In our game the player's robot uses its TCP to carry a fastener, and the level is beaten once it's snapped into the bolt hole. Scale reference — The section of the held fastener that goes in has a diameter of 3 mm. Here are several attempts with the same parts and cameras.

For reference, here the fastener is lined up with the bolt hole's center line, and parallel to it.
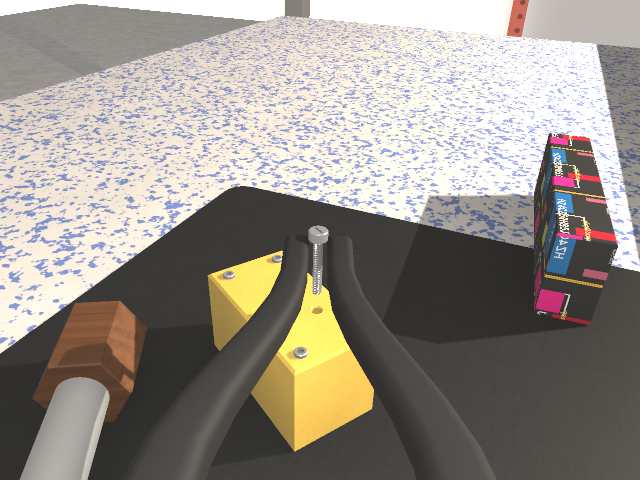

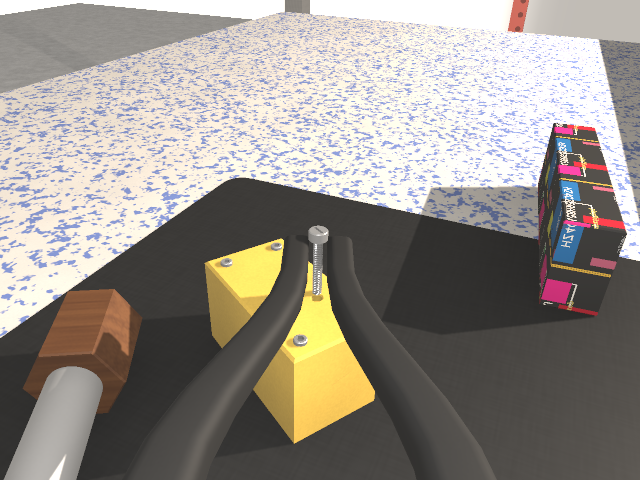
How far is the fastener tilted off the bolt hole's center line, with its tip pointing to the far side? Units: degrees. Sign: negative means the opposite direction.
0
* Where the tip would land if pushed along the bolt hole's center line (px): [316, 292]
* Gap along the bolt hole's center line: 0.2 mm

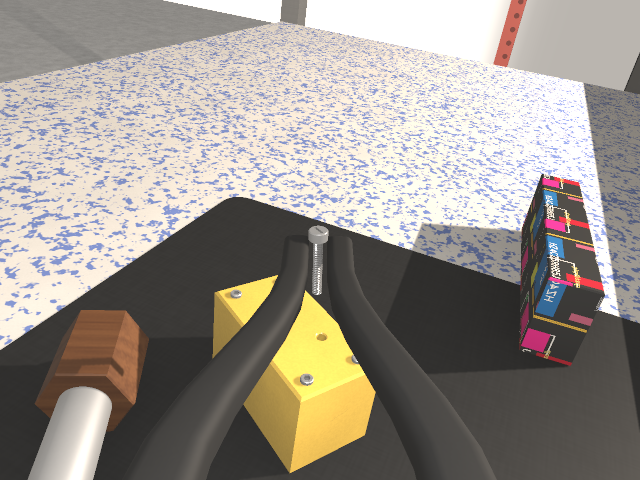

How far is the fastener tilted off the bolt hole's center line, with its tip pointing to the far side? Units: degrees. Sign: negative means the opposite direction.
1
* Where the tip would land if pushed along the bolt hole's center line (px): [310, 335]
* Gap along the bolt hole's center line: 17.4 mm

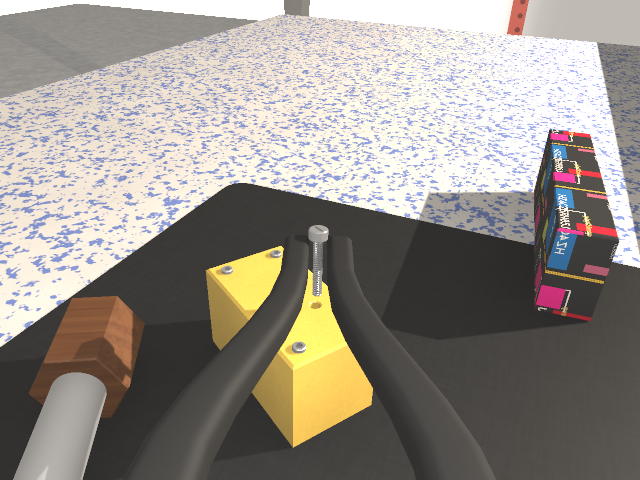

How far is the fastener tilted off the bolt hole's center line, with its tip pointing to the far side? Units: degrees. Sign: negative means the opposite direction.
-4
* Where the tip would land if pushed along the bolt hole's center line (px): [316, 306]
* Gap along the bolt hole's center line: 4.8 mm

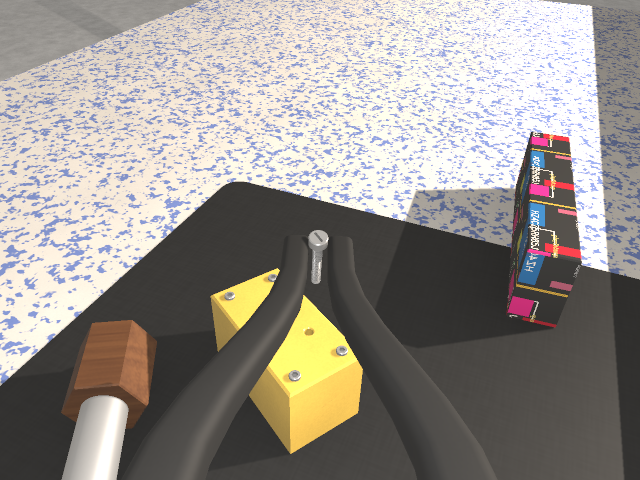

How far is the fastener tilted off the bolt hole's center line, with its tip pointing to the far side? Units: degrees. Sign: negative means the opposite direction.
15
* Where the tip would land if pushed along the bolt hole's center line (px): [314, 340]
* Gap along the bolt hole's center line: 27.8 mm

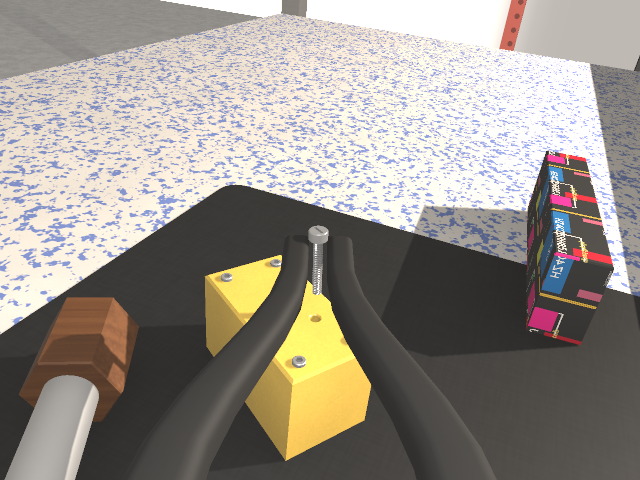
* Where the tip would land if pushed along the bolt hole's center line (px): [314, 312]
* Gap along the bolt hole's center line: 7.8 mm
